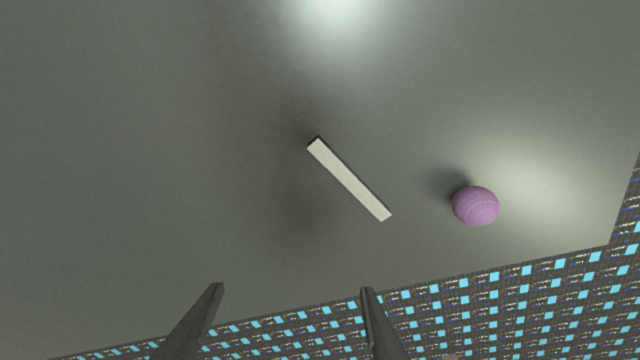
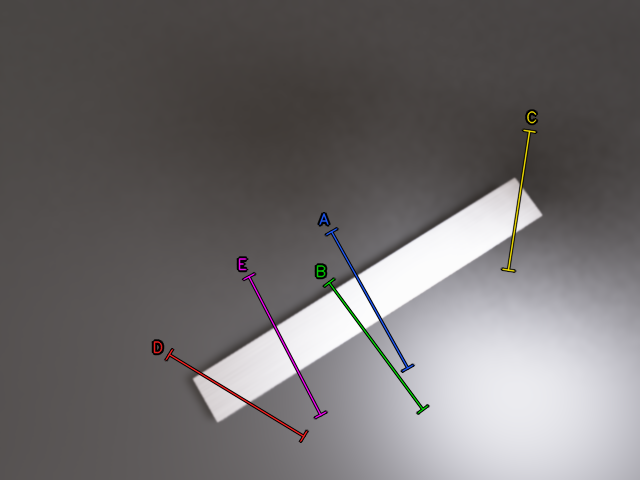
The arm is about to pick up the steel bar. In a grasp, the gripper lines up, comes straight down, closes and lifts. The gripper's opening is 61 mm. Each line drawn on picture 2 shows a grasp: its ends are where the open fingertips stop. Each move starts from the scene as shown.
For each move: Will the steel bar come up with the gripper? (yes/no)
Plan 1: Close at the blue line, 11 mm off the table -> yes
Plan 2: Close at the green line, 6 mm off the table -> yes
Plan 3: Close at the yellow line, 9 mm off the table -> no
